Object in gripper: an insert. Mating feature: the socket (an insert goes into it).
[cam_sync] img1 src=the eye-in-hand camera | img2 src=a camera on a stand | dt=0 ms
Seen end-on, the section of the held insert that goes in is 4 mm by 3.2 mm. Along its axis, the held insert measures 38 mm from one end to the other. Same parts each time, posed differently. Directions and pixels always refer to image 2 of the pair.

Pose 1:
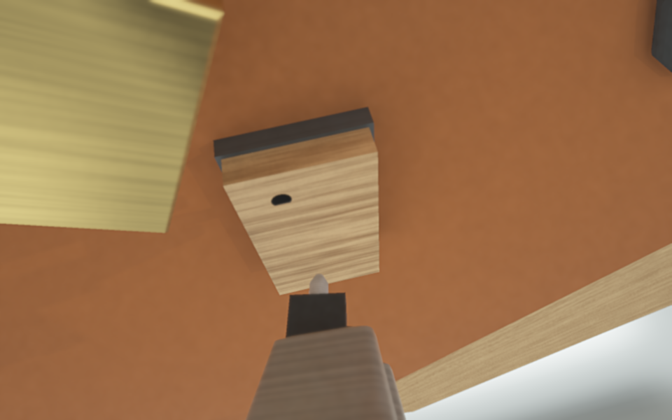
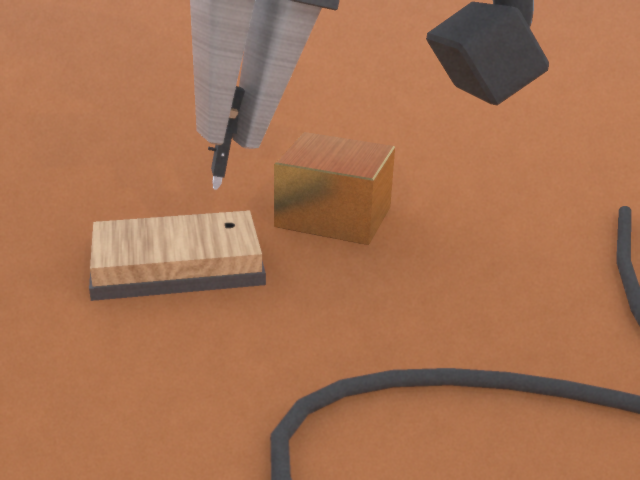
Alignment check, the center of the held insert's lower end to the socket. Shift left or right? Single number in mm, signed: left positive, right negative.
-4.7
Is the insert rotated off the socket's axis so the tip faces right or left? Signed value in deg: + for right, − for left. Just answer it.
-12
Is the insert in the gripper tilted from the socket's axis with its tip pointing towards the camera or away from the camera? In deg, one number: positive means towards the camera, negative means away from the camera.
12
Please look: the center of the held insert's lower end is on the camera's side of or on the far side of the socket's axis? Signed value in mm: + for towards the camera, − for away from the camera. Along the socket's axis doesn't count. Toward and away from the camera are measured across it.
5.2
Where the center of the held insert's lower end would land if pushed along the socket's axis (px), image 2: (216, 232)
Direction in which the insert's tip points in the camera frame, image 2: [-0.21, 0.94, 0.28]
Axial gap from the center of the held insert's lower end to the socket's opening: 18.5 mm

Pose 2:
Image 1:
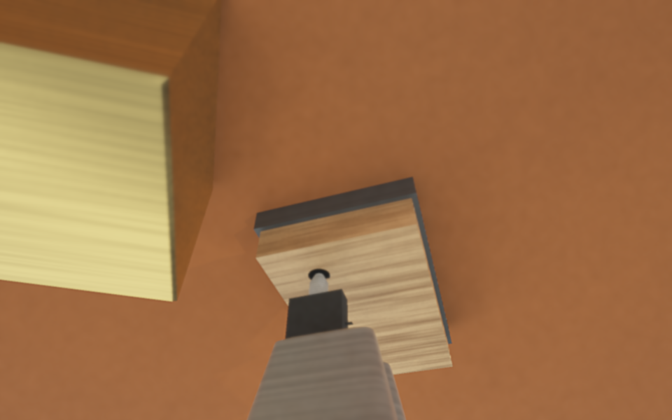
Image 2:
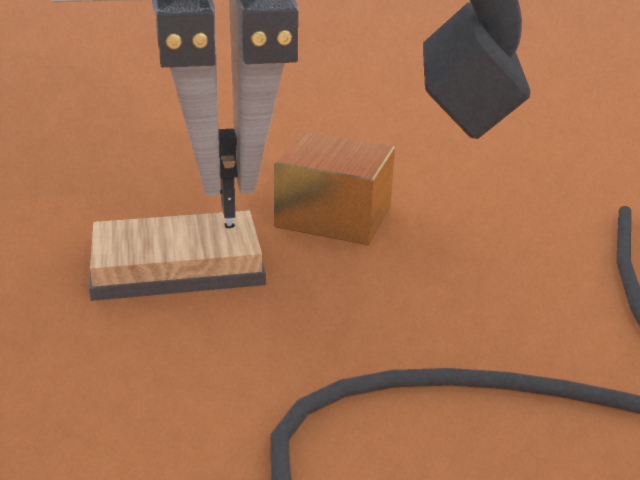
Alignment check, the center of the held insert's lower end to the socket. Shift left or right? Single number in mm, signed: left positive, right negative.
0.0
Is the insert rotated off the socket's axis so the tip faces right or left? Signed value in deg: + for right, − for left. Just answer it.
0
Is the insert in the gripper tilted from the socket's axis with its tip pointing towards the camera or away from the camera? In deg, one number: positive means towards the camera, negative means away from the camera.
0
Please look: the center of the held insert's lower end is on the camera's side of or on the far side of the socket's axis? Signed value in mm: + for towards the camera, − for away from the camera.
0.0
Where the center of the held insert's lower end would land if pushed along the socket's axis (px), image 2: (228, 225)
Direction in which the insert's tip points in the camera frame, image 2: [-0.02, 0.87, 0.50]
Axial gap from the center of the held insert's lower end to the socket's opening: 0.1 mm

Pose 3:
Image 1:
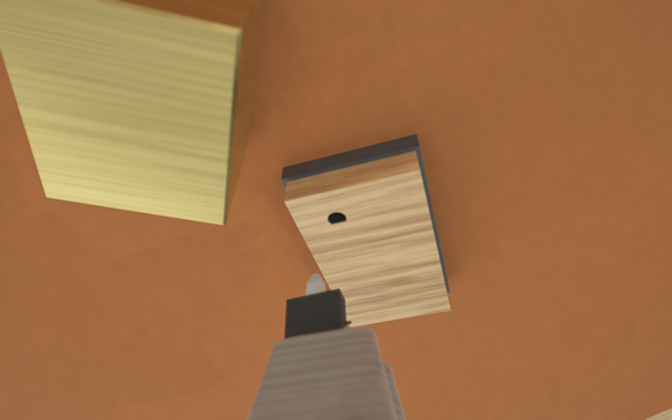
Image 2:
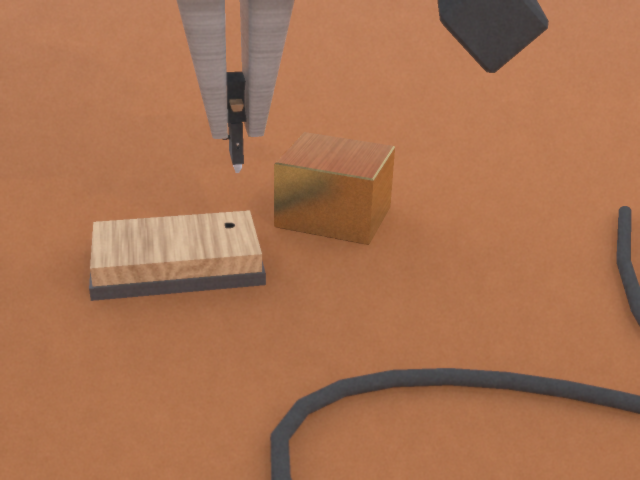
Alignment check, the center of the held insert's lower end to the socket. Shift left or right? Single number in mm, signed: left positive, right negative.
3.7
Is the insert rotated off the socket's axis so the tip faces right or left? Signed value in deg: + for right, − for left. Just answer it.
1
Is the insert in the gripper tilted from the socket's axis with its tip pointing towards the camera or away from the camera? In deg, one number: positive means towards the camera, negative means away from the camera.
-2
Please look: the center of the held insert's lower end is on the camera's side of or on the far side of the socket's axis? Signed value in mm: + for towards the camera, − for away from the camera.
-4.0
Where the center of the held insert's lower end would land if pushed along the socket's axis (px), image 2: (238, 220)
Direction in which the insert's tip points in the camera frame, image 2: [-0.02, 0.85, 0.53]
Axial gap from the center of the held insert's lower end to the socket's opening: 20.6 mm

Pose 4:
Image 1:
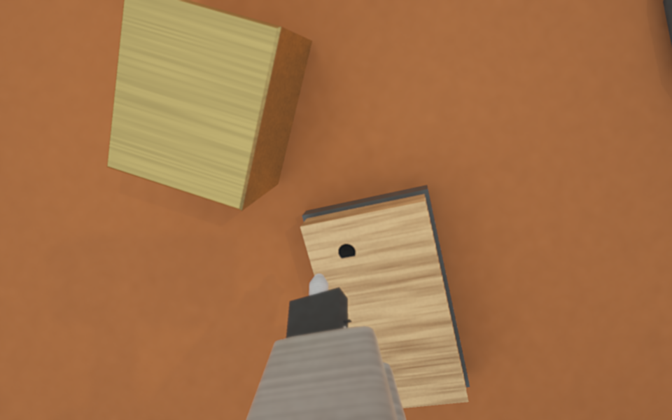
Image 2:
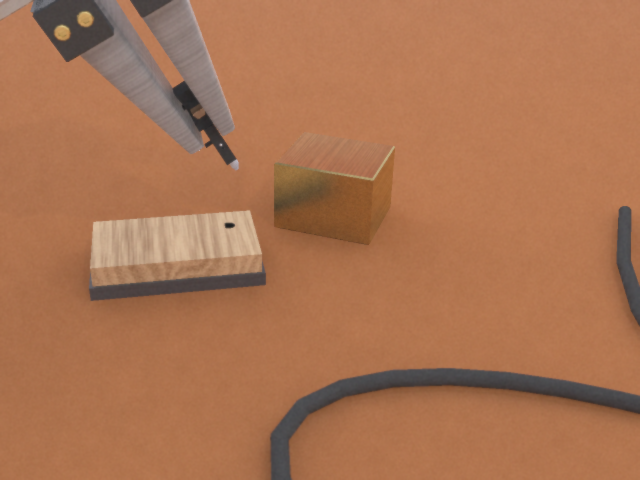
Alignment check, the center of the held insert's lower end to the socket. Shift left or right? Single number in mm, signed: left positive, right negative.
3.5
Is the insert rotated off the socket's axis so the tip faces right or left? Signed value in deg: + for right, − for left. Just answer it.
28
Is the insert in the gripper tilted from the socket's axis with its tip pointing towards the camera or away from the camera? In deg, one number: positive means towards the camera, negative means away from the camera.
-5
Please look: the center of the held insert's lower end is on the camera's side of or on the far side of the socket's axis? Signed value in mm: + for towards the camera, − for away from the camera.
-2.3
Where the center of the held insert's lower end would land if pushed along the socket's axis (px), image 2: (237, 222)
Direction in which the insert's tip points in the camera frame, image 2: [0.44, 0.71, 0.55]
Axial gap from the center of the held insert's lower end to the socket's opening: 22.7 mm
